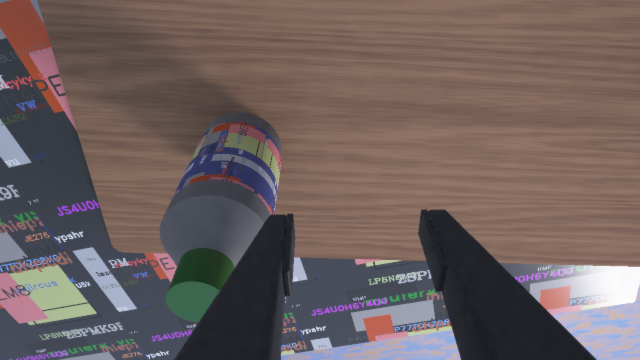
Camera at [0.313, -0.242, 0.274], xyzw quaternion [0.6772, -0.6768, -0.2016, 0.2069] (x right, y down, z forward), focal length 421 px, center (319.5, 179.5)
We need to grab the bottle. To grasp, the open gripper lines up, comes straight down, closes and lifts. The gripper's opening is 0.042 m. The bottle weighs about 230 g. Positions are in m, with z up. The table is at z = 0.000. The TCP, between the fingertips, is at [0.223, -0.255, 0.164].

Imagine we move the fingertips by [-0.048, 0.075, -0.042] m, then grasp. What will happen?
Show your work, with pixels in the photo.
Open fingertips: [146, 246] and [233, 243]
Their height above the table: 0.122 m
Way in: clear.
The fingers overlap it by 0.022 m from their tips.
They only catch its edge, so the first finger pushes it aside.
Answer: A finger catches its edge, and pushes it aside.

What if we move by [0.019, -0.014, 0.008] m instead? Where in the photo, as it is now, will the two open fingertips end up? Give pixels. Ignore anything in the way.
[338, 191] and [480, 186]

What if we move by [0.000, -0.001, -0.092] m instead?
[304, 111] and [385, 108]

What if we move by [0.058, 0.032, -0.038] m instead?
[199, 19] and [324, 14]

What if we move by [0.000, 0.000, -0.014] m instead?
[296, 200] and [411, 196]

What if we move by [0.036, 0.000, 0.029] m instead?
[284, 184] and [465, 178]

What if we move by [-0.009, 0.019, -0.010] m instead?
[245, 226] and [359, 223]

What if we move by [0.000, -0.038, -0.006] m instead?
[405, 214] and [526, 210]
